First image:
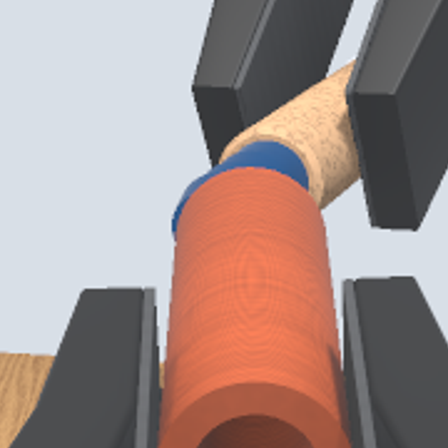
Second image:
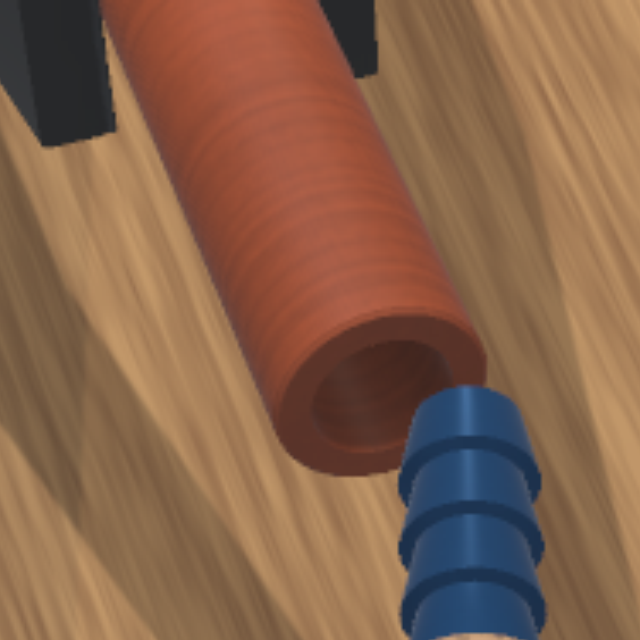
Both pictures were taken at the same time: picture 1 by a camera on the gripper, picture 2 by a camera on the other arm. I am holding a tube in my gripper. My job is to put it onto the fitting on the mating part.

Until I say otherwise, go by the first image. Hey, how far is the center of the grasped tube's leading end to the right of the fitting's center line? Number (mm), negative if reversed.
4.6

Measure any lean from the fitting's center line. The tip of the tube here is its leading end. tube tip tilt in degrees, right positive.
-17.4

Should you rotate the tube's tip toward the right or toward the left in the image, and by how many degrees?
Toward the right, 17.4°

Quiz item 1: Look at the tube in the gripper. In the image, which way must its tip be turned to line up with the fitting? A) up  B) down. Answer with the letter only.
B

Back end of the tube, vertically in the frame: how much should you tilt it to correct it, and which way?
2.2°, up

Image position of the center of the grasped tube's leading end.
(251, 239)

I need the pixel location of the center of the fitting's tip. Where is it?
(205, 228)

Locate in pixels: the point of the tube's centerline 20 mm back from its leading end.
(252, 316)

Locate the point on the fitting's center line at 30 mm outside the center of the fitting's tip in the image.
(75, 325)

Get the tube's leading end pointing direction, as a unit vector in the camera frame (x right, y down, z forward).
[-0.02, -0.39, 0.92]

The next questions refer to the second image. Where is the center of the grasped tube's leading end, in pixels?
(382, 397)

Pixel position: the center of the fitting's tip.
(467, 424)

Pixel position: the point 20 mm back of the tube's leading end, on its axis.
(277, 163)

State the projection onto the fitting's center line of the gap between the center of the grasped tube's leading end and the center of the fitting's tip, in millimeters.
2.2

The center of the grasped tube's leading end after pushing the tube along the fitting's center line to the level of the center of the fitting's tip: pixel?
(382, 428)

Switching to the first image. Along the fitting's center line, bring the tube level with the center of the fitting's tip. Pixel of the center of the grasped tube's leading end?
(259, 233)

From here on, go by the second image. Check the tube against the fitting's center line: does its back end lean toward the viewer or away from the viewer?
Away
